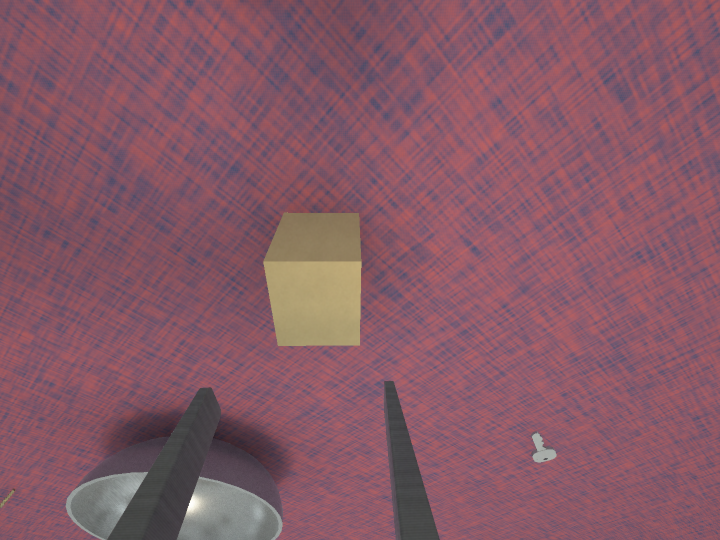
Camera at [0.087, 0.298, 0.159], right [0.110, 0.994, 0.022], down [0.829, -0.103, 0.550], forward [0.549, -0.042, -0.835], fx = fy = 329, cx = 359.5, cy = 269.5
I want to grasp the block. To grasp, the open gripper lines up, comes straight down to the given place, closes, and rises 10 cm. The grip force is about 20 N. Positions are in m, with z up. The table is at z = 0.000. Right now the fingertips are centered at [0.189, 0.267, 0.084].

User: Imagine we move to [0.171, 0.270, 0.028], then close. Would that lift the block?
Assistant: Yes.

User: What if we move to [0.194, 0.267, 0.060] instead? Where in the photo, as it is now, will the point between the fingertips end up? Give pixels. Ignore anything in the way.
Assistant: [309, 355]

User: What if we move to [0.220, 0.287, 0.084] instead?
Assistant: [364, 438]
